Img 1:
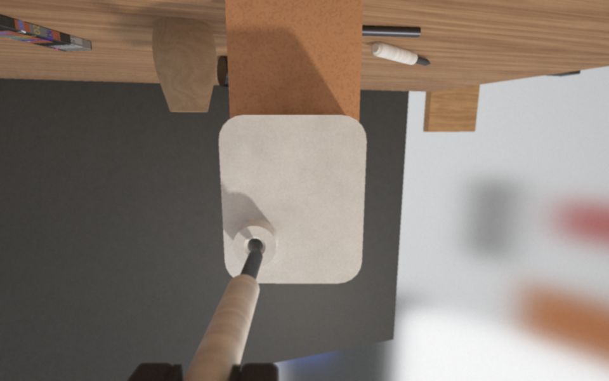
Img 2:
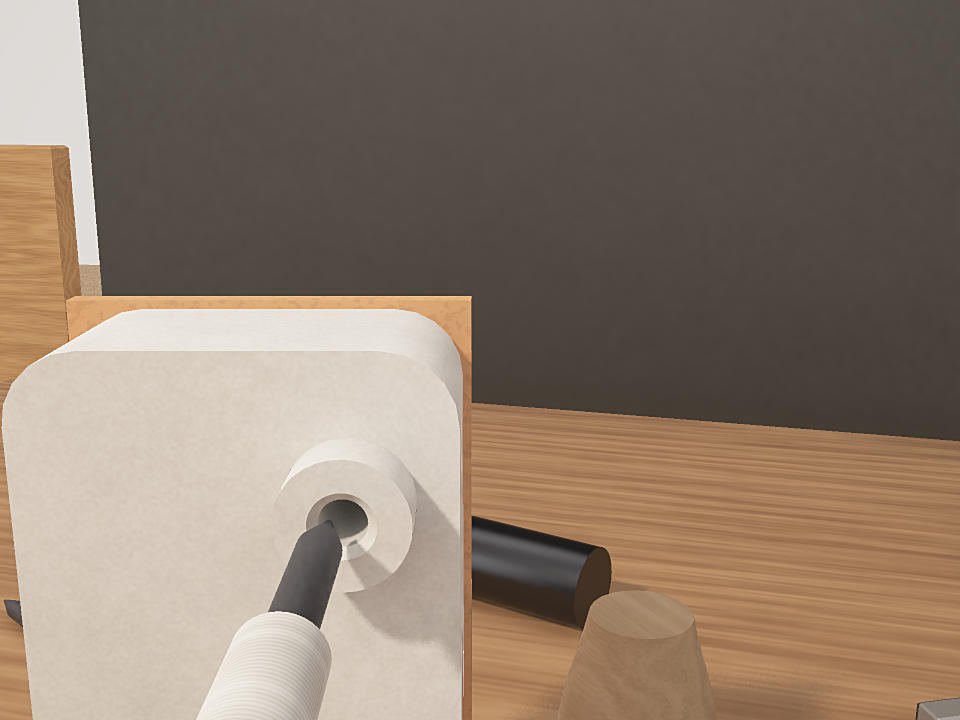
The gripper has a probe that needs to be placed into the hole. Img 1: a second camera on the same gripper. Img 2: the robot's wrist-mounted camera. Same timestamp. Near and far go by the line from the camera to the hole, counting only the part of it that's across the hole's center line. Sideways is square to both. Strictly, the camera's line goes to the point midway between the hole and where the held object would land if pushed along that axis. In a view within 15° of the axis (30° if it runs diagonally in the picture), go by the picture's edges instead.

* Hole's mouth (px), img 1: [254, 246]
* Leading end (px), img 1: [258, 248]
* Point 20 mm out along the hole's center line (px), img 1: [246, 267]
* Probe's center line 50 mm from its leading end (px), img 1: [232, 319]
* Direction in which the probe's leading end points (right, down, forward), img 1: [0.00, -0.20, 0.98]
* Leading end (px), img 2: [328, 522]
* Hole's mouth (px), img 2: [341, 527]
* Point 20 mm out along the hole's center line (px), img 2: [318, 598]
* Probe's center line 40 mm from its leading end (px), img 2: [268, 692]
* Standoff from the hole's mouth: 0.1 mm
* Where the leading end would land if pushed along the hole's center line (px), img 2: [328, 522]
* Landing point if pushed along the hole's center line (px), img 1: [258, 248]
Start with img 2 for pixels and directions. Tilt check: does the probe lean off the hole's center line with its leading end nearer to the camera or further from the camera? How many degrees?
0 deg
